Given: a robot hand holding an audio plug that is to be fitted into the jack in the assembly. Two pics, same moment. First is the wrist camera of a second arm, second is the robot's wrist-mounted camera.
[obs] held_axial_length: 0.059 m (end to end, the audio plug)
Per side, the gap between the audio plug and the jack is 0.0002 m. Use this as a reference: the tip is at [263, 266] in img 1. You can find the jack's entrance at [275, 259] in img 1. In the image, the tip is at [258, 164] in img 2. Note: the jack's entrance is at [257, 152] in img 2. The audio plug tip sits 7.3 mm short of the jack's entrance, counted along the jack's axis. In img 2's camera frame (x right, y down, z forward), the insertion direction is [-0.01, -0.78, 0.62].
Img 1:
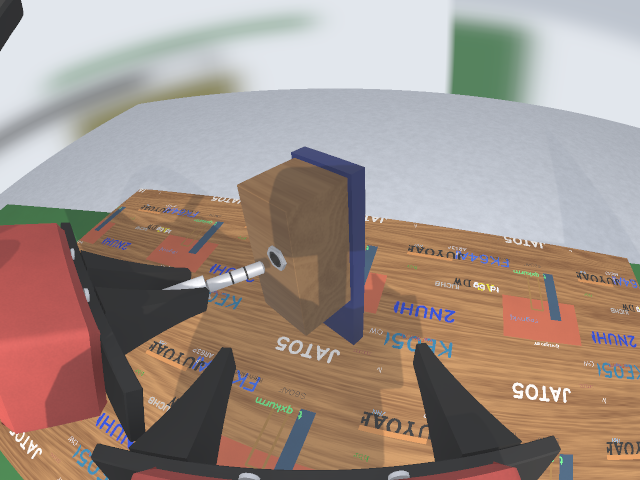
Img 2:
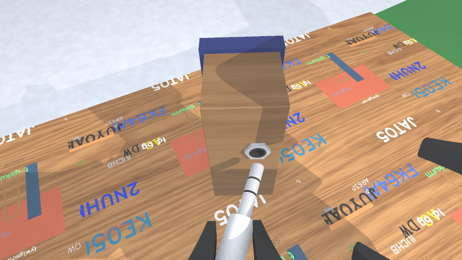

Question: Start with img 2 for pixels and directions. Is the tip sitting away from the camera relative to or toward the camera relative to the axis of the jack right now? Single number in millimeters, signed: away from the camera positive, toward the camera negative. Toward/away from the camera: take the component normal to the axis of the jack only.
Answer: 0.0
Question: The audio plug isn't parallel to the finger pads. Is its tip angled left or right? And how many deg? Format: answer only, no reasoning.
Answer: right, 18°
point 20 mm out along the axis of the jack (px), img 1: [243, 279]
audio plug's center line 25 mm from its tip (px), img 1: [216, 283]
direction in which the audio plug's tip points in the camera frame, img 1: [0.90, -0.32, 0.31]
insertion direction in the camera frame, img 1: [0.71, -0.47, 0.52]
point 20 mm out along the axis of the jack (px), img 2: [260, 187]
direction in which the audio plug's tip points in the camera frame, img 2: [0.30, -0.75, 0.59]
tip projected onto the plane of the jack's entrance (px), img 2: [257, 152]
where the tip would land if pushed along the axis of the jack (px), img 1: [274, 259]
